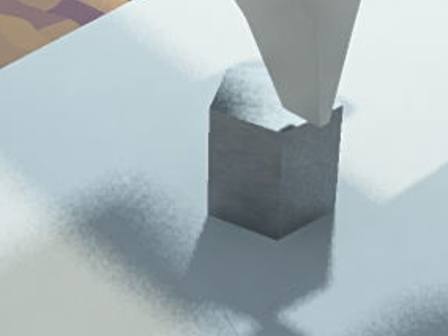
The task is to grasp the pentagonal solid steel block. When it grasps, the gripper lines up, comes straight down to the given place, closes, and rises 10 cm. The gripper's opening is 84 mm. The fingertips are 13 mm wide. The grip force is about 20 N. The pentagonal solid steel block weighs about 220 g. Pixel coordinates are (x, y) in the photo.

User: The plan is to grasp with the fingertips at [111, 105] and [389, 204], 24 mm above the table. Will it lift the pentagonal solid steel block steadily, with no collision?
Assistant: Yes.
